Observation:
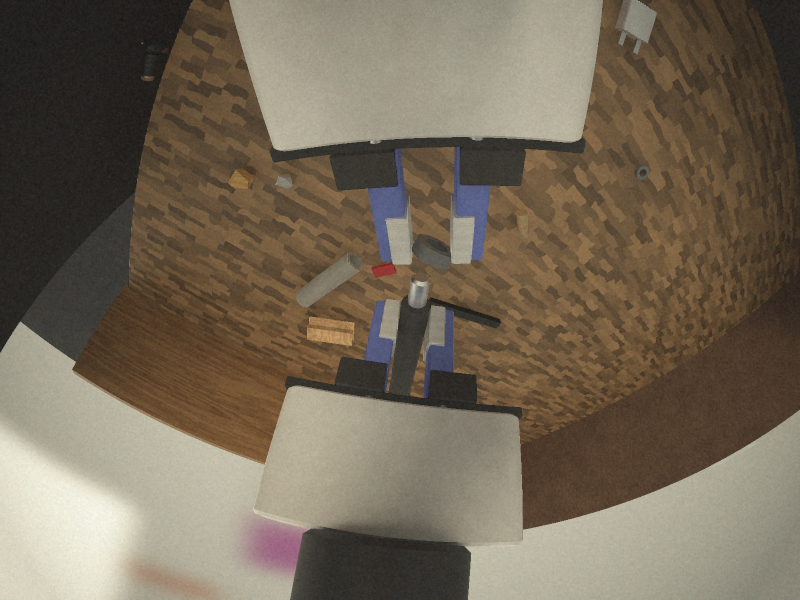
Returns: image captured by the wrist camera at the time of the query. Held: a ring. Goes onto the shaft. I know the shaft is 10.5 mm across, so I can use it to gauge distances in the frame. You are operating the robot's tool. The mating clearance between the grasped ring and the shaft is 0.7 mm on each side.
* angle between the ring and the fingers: 36 degrees
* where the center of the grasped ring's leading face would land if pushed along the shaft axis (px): (426, 277)
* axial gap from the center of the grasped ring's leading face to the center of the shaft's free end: 13.2 mm
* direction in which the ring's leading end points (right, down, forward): [-0.41, 0.78, 0.47]
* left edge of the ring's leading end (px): (411, 248)
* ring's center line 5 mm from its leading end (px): (434, 249)
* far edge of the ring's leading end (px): (429, 250)

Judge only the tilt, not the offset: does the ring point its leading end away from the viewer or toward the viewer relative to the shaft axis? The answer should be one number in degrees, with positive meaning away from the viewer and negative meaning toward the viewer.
-17
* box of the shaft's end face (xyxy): [414, 272, 428, 281]
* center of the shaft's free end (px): (421, 277)
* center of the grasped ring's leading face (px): (430, 257)

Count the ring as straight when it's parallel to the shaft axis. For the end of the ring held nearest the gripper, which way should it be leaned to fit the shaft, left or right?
left
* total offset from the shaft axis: 2.5 mm
